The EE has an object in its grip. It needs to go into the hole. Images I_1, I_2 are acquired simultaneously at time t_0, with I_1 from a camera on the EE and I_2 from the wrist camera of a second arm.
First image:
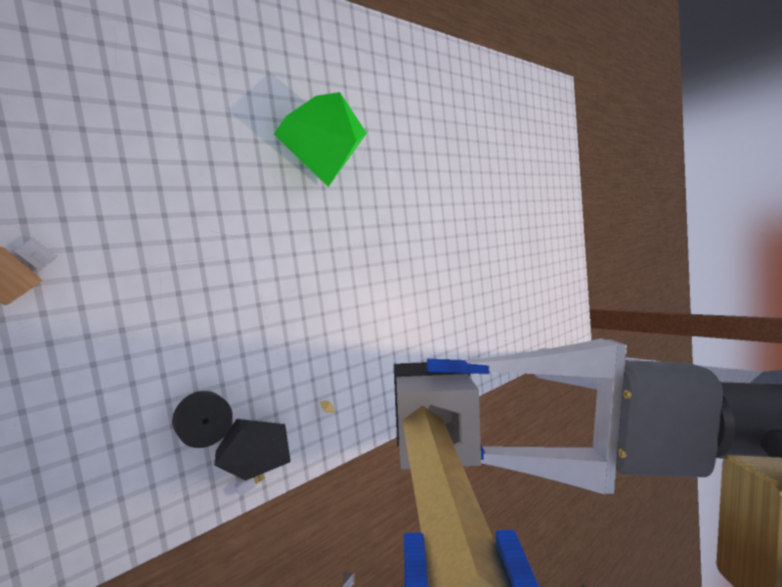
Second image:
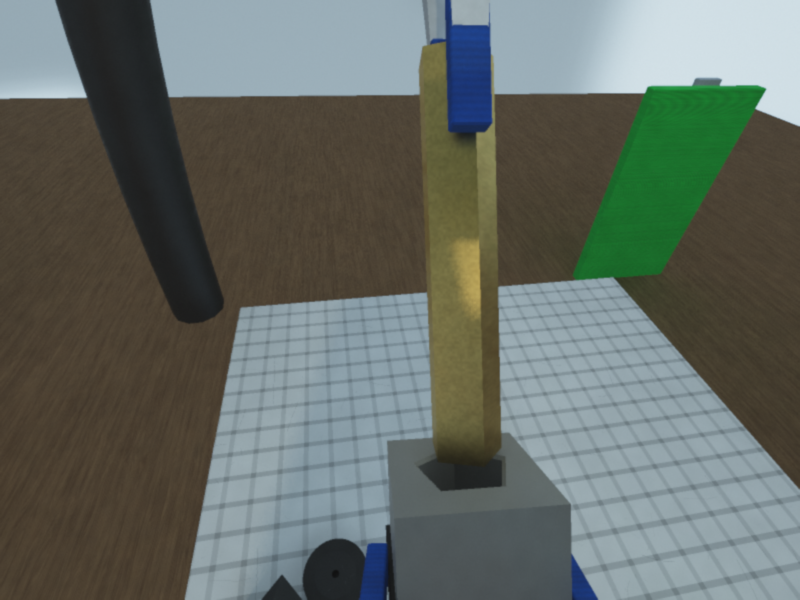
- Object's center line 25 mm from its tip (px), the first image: (429, 449)
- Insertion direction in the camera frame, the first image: [-0.01, -0.07, 1.00]
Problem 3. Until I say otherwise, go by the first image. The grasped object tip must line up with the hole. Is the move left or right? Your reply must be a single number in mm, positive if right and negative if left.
8
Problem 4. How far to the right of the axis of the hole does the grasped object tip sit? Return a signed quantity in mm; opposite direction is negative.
-8
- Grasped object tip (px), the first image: (422, 426)
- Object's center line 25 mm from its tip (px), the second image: (462, 367)
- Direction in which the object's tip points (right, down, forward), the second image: [0.04, 0.99, 0.10]
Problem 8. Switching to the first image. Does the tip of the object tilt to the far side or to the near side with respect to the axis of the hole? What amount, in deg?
1.0 degrees to the near side
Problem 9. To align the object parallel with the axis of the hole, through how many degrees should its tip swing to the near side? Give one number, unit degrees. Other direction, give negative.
-1.0
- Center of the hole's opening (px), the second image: (463, 466)
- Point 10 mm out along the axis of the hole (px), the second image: (462, 431)
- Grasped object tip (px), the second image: (464, 449)
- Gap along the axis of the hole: 1 mm
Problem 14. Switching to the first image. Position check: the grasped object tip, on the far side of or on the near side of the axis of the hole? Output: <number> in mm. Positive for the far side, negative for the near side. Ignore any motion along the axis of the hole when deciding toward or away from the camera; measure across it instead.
-4
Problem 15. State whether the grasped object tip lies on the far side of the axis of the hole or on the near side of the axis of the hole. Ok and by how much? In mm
4 mm to the near side
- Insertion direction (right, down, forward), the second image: [0.04, 1.00, 0.07]
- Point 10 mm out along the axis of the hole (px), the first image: (442, 437)
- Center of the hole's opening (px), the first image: (439, 429)
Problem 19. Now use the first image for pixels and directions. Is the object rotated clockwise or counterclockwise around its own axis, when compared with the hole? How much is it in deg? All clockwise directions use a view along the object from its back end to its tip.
20.3 degrees clockwise
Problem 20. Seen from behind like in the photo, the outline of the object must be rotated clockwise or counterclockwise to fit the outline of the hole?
counterclockwise
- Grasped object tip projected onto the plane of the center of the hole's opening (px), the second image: (465, 452)
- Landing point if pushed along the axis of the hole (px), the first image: (422, 425)
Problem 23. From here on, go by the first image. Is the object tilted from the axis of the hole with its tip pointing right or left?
Left
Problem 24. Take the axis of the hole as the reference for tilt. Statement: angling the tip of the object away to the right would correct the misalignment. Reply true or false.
true
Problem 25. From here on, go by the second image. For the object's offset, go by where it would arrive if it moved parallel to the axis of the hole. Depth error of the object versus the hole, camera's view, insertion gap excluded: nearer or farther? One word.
farther
